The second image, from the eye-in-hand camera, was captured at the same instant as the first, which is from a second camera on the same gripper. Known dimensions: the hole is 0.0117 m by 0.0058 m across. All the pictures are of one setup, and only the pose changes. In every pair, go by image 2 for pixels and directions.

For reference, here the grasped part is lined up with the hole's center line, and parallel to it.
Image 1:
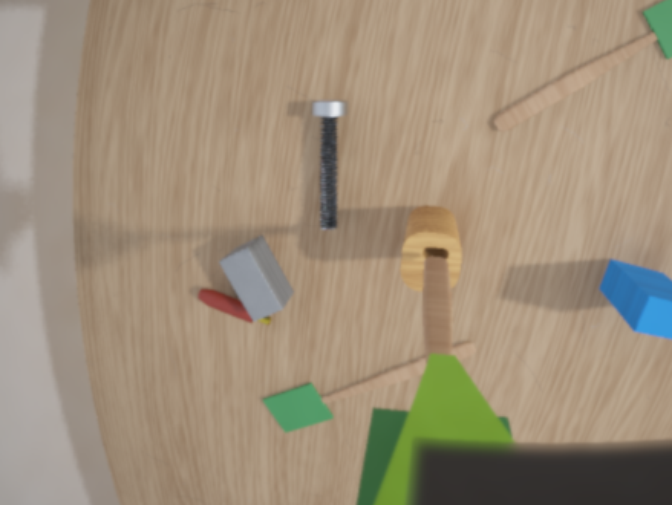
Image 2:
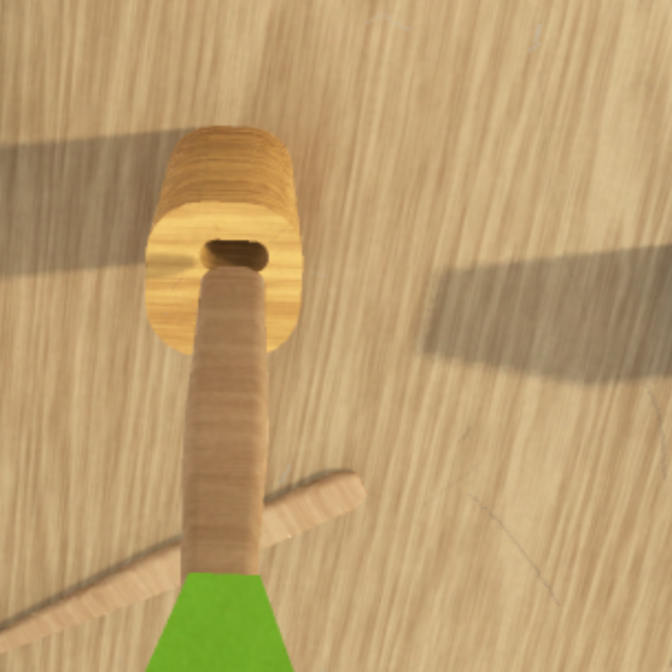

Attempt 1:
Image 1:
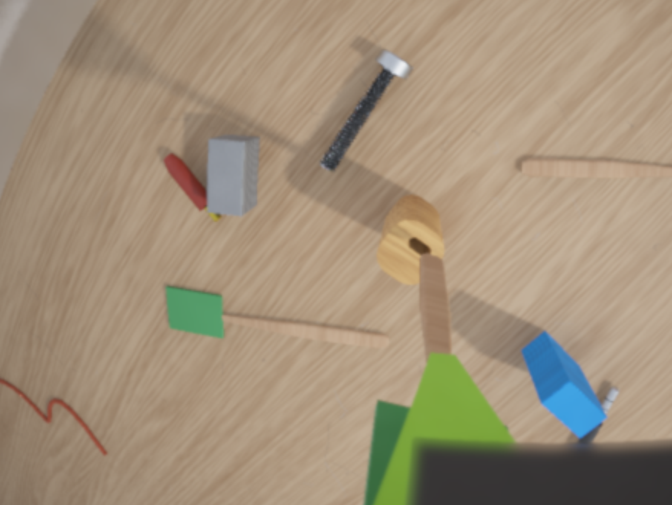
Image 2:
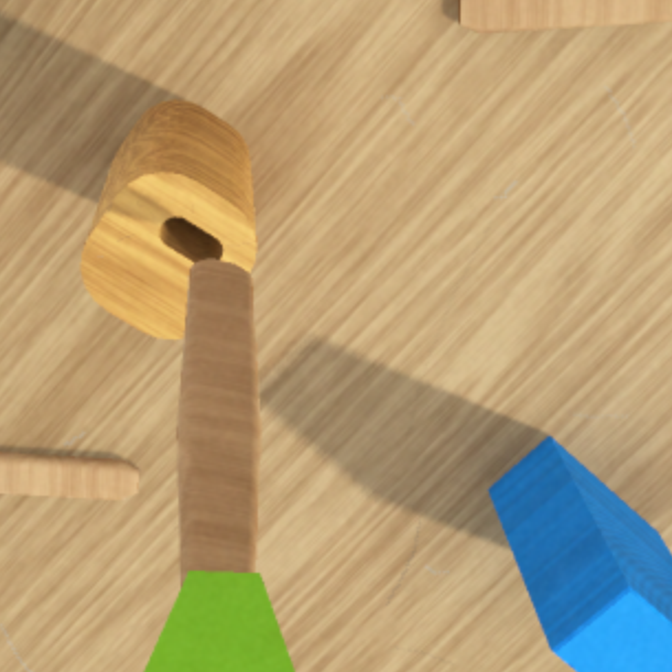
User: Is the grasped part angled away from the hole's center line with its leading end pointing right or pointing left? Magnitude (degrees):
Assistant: 0 deg
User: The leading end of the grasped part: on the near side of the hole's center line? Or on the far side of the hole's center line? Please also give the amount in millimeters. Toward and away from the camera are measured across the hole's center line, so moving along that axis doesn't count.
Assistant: 0 mm
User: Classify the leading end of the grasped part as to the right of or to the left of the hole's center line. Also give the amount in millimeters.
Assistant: 5 mm right

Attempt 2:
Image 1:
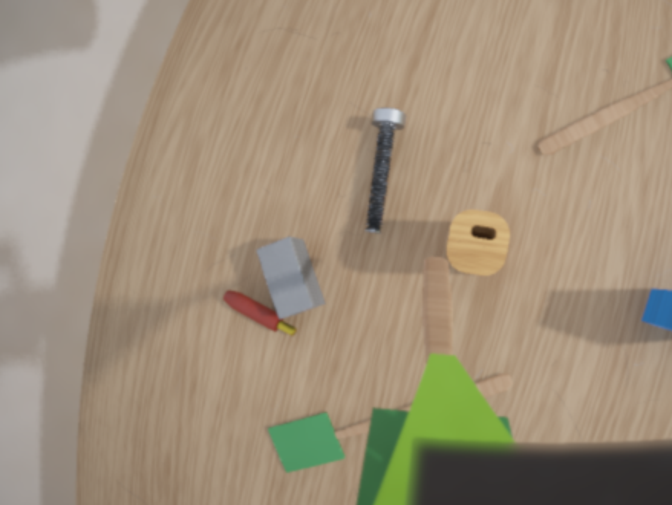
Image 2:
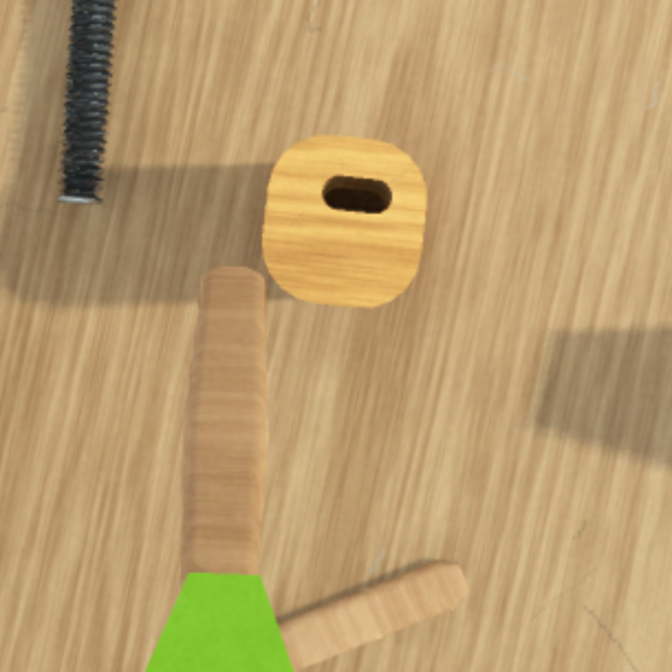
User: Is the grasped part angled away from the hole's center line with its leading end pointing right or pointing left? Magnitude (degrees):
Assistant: 4 deg left
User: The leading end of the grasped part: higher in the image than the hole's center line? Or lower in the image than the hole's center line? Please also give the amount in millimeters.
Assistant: 13 mm lower
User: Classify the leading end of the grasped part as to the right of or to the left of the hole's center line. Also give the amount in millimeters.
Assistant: 20 mm left

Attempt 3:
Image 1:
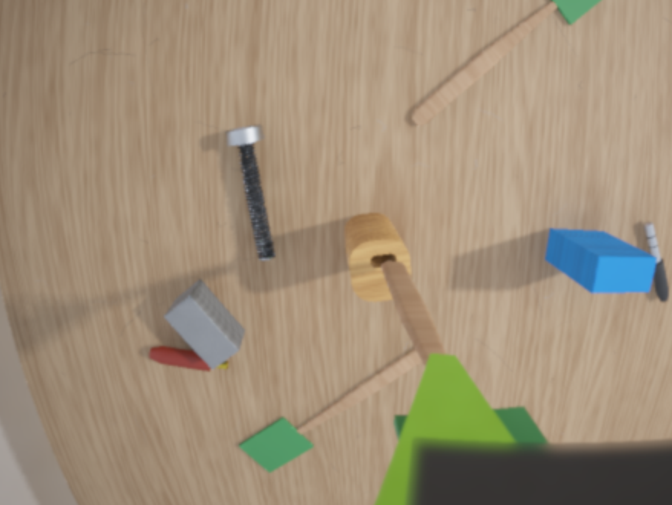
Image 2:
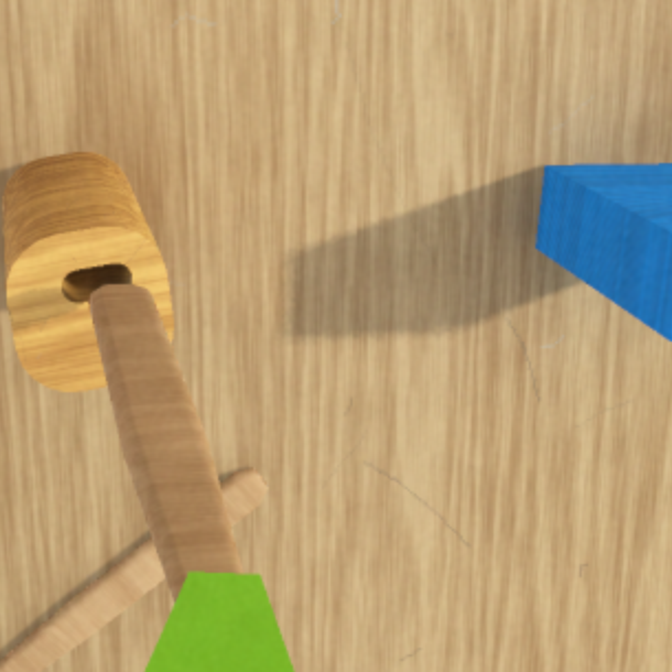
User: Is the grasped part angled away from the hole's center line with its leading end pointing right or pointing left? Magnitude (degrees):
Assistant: 0 deg
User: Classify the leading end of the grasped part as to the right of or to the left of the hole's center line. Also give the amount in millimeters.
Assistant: 3 mm right
